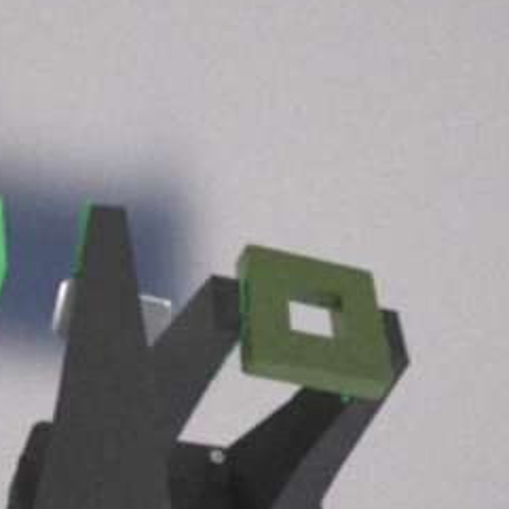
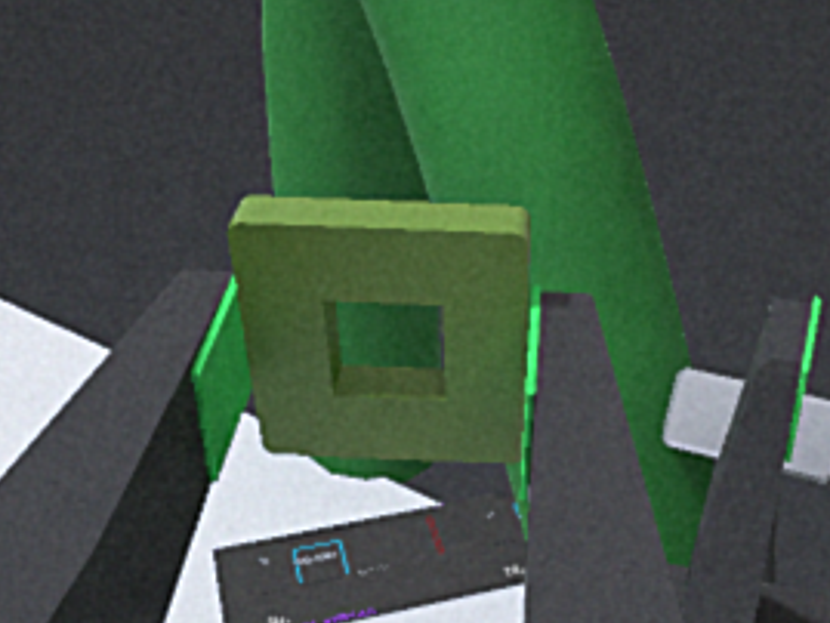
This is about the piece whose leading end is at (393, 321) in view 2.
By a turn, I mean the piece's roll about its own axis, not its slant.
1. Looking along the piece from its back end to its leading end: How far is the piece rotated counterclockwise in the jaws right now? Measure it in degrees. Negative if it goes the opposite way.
2

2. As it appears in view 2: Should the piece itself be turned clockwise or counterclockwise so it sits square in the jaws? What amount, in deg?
clockwise, 2 degrees

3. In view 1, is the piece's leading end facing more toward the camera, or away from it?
toward
